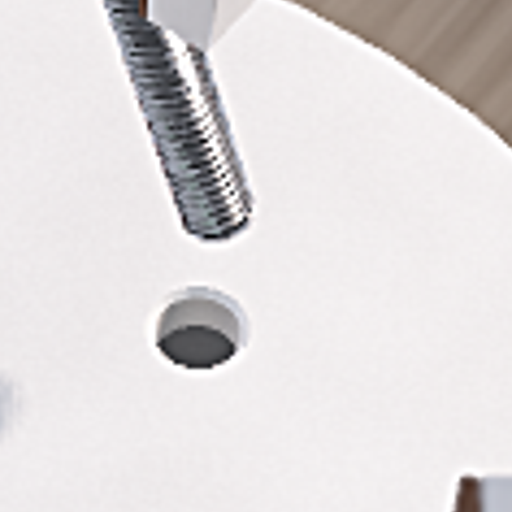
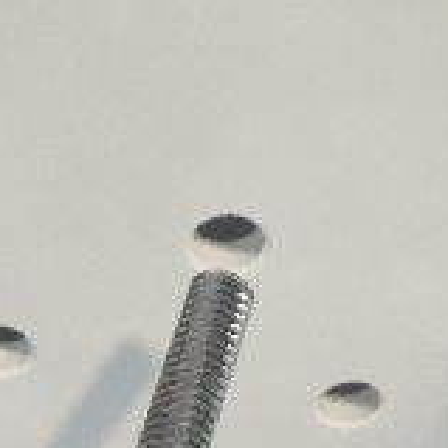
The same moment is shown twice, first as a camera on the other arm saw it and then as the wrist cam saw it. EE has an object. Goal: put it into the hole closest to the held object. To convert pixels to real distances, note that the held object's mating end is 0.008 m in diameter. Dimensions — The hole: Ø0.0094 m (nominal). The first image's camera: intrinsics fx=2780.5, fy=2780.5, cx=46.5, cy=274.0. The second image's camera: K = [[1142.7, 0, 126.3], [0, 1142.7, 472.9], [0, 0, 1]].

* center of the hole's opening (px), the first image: (197, 328)
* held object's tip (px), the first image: (219, 216)
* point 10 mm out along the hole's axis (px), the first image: (199, 272)
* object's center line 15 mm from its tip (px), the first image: (185, 117)
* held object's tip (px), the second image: (222, 290)
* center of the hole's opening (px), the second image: (227, 247)
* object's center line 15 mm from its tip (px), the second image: (191, 390)
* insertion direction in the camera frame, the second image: [0.02, -0.81, 0.59]
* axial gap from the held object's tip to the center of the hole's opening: 13 mm
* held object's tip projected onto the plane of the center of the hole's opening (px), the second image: (219, 215)
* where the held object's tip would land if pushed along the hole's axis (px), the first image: (216, 290)

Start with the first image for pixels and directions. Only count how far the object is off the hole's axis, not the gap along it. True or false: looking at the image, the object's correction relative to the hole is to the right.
False

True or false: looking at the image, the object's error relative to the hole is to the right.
True

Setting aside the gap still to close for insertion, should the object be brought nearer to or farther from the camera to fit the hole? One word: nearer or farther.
nearer

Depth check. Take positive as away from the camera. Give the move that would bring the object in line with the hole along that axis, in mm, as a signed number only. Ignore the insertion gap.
-5

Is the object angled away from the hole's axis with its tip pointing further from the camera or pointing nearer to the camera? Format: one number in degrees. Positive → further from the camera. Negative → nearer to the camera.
-4

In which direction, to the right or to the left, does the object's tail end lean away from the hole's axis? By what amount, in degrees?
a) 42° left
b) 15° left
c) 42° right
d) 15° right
b

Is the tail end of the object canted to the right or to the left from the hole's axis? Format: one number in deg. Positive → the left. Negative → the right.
15

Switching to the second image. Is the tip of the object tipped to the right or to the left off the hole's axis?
right
